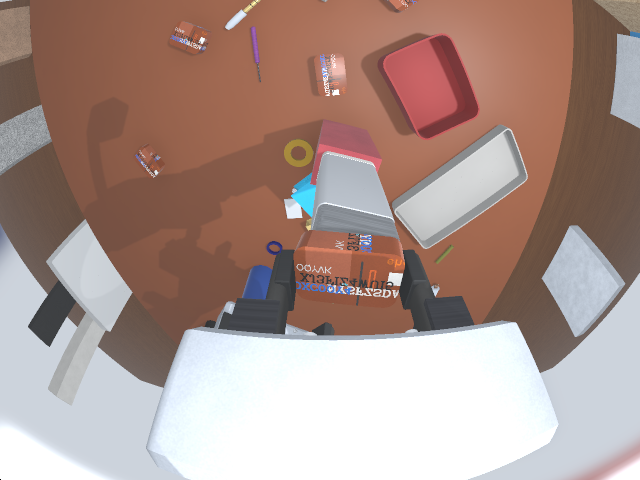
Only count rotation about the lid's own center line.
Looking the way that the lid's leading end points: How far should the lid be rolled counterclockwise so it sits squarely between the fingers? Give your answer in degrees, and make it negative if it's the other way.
0.4
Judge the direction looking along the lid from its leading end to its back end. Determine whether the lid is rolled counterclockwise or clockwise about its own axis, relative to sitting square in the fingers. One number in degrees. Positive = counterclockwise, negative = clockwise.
0.4
